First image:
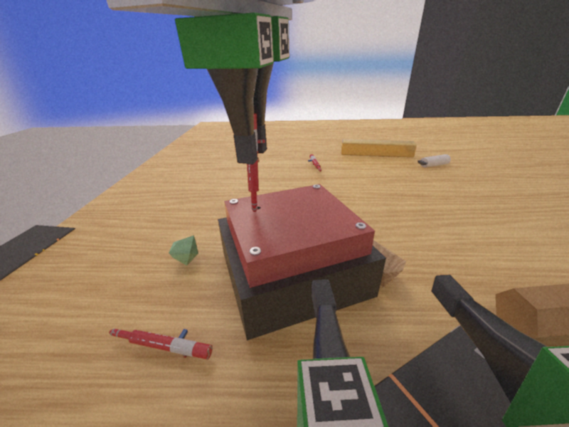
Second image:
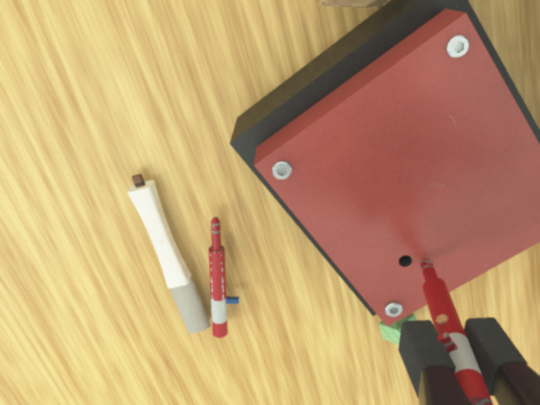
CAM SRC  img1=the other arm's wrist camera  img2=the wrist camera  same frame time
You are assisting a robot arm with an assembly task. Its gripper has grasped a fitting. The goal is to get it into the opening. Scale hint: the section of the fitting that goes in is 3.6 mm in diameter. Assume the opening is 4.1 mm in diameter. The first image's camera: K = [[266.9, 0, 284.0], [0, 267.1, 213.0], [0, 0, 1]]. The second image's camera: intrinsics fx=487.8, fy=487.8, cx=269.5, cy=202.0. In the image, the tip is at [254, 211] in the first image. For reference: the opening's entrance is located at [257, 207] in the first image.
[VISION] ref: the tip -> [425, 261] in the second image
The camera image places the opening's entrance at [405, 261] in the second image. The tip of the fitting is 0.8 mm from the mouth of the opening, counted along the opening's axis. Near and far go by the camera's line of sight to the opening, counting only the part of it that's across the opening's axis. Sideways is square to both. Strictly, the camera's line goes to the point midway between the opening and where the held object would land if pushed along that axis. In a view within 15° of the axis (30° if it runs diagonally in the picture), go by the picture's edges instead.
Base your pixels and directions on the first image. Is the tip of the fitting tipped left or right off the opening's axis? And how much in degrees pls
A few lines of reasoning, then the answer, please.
Tip at [254, 211]
20 mm back along its center line: [253, 179]
If it were straight, that would be at [251, 180]
The difference has a component of 1.3 px right
At about 1.78 px/mm, that's 1.3 / 1.78 = 0.7 mm
Its back end leans asin(0.7 / 20) = 2° that way, so its tip points left
So: Left, 2 deg
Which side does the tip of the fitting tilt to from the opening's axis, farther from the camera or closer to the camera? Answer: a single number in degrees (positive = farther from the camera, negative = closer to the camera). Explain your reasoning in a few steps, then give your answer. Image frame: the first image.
Tip at [254, 211]
20 mm back along its center line: [253, 179]
If it were straight, that would be at [251, 180]
The difference has a component of 1.1 px farther from the camera
At about 0.7 px/mm, that's 1.1 / 0.7 = 1.6 mm
Its back end leans asin(1.6 / 20) = 5° that way, so its tip points closer to the camera
So: -5
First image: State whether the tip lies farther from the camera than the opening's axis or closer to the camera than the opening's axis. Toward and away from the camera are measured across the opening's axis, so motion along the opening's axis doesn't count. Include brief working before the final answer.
The first image: tip at [254, 211], opening at [257, 207]
The second image: tip at [425, 261], opening at [405, 261]
Let g be the gap along the axis, d the offset away from the first image's camera, and s the offset to the right in the first image
s ≈ -2.0 mm
In the first image it looks -2.0 mm out along the axis: 0.87 g + 0.49 d = -2.0
In the second image it looks 5.3 mm across the axis (right is positive): -1.0 d + 0.03 s = 5.3
Solving: g = 0.7 mm, d = -5.4 mm
So: Closer
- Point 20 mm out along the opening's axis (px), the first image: [255, 178]
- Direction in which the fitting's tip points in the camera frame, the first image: [0.00, 0.90, 0.44]
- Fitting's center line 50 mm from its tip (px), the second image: [469, 389]
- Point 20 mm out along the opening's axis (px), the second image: [423, 301]
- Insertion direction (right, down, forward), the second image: [0.02, -0.42, 0.91]
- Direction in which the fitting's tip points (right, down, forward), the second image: [0.10, -0.42, 0.90]
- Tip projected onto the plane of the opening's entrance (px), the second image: [424, 259]
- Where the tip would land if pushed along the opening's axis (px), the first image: [254, 212]
